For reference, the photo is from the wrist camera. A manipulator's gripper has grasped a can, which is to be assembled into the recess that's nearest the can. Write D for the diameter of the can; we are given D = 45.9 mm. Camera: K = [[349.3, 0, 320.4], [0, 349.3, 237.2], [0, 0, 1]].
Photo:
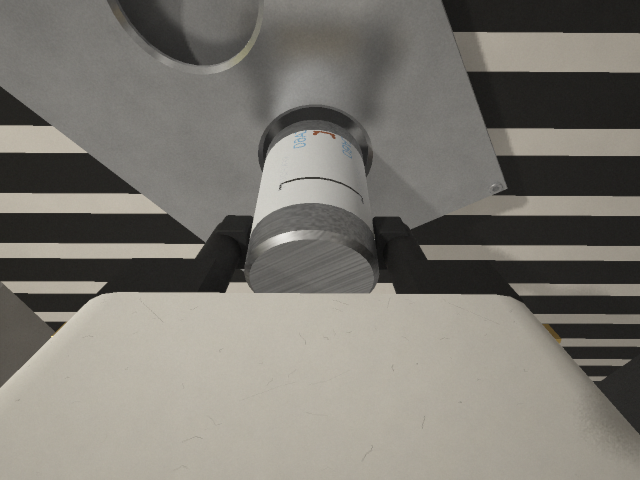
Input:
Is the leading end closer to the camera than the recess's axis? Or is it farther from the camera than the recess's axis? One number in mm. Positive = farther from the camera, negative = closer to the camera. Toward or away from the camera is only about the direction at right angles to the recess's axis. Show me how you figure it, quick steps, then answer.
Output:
Leading end at (314, 162), recess at (315, 159)
Gap along the axis ≈ 2.5 mm
Pushed straight in, it lands at (314, 159)
Its miss has a component of 0.2 px closer to the camera
Scale that way ≈ 1.77 px/mm
Offset = 0.2 / 1.77 = 0.1 mm
Answer: -0.1

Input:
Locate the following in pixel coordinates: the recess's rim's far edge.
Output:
(314, 200)

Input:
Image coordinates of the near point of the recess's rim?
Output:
(316, 109)

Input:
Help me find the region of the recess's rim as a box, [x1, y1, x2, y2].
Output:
[262, 109, 368, 200]

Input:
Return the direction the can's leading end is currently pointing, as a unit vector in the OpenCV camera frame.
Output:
[0.00, -0.72, 0.69]
